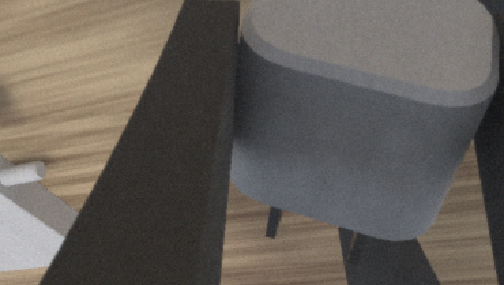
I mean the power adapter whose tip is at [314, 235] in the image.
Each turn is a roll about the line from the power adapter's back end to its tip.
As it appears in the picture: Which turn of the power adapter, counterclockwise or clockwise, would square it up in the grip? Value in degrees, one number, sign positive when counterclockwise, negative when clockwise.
+13

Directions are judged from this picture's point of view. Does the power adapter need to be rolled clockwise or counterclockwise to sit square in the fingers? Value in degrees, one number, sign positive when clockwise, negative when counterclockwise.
-13

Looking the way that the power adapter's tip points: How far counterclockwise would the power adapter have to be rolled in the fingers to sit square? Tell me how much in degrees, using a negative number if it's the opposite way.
+13
